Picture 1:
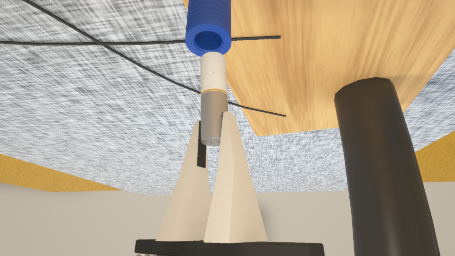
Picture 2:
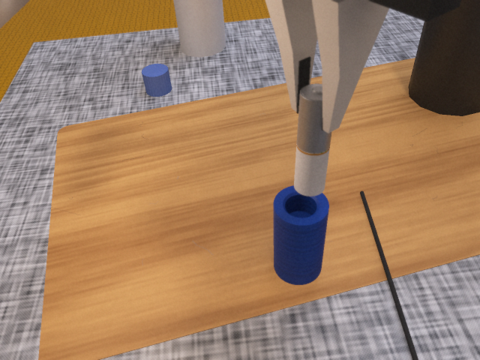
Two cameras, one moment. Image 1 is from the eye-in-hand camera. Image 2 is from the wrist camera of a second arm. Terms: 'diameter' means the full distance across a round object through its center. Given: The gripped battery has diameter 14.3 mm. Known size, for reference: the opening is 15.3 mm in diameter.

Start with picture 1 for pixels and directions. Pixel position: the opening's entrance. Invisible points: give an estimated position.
(208, 42)

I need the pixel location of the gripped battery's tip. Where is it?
(213, 59)

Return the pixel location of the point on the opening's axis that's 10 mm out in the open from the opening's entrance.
(207, 56)

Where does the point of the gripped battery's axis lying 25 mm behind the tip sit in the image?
(214, 97)

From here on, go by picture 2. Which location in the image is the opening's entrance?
(301, 204)

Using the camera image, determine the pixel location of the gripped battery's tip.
(309, 186)

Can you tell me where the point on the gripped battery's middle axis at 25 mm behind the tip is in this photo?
(313, 143)

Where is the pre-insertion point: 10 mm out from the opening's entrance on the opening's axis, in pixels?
(301, 189)

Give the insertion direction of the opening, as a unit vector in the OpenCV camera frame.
[0.06, 0.73, 0.68]

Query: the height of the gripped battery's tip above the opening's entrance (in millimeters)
9

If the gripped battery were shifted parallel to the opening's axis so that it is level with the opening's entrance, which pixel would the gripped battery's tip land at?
(308, 200)

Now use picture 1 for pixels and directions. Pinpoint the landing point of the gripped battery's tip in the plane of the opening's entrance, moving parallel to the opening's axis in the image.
(213, 47)

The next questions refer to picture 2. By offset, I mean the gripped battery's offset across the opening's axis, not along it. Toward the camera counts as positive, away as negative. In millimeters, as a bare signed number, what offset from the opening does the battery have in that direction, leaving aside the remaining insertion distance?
-3

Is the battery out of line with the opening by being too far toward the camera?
No

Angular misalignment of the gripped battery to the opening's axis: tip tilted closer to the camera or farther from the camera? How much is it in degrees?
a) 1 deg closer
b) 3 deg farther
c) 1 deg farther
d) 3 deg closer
d

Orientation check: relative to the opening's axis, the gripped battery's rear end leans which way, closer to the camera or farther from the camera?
farther
